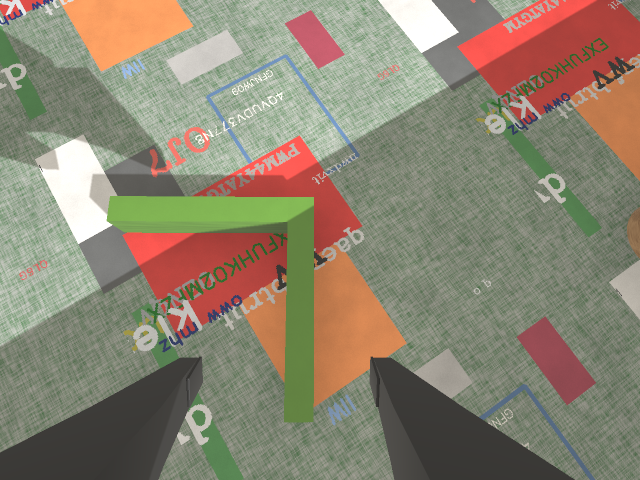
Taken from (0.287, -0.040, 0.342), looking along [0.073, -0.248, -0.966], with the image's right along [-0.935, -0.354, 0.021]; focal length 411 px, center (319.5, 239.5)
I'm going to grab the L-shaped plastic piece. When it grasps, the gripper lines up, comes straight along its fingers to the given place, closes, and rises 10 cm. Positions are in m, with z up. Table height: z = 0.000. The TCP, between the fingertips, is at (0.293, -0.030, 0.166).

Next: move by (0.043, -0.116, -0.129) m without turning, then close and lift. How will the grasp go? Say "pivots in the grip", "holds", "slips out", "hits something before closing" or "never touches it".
never touches it
